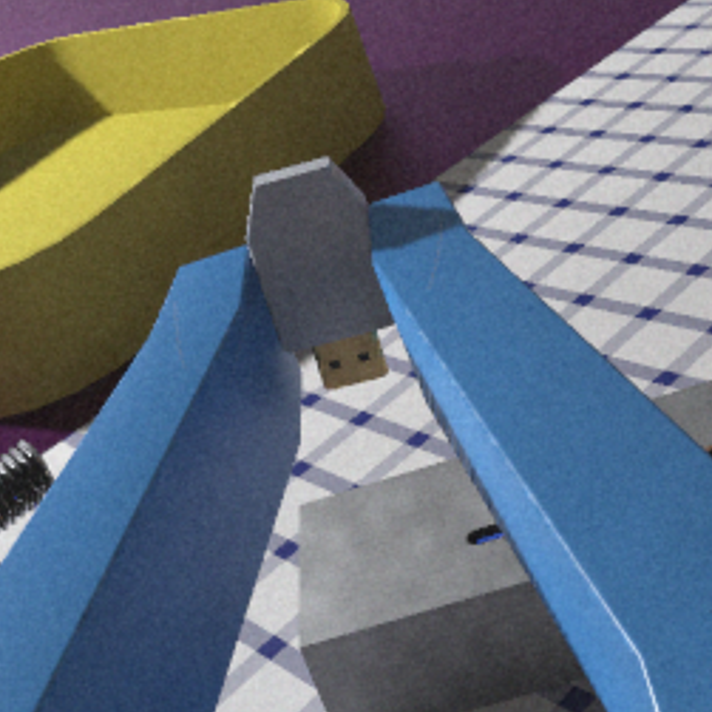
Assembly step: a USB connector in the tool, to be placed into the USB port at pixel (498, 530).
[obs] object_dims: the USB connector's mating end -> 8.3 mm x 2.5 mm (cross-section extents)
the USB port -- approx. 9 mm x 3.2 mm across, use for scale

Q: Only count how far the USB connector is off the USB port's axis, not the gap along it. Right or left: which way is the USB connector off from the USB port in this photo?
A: It's off to the left.
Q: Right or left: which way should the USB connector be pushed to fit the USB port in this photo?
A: It should be pushed to the right.
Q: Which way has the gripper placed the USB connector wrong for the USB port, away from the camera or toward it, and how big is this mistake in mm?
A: Toward the camera, 6 mm.
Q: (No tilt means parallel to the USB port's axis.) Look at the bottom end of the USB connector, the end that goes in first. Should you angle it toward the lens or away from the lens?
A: away
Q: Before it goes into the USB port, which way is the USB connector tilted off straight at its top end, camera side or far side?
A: Far side
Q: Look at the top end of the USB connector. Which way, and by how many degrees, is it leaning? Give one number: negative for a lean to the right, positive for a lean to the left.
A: -3.1°
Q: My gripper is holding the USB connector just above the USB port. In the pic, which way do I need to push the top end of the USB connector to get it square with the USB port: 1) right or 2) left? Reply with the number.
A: 2
